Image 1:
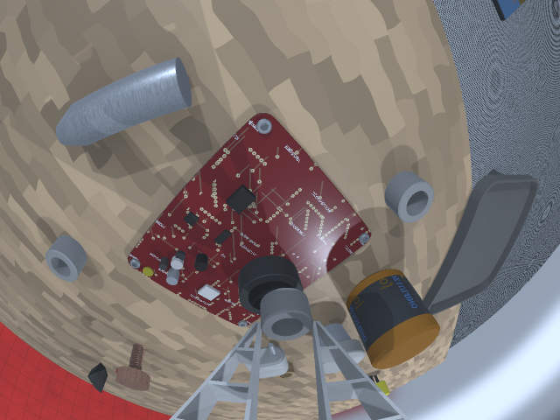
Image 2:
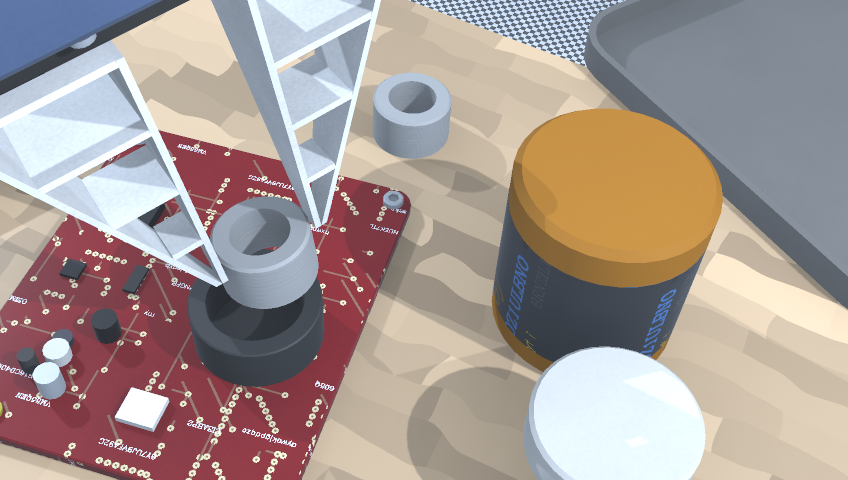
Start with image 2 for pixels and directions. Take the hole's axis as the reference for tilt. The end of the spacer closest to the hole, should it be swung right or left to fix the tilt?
It should be swung left.
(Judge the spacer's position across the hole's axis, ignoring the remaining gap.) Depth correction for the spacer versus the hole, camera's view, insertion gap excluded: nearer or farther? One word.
nearer
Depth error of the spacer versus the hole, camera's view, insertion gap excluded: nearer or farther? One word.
farther
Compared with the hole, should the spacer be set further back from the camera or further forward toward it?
Further forward
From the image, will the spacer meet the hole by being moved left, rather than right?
Yes
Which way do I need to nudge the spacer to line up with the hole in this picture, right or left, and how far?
Left, 5 mm
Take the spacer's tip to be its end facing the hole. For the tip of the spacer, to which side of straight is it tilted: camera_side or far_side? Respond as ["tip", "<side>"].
["tip", "camera_side"]
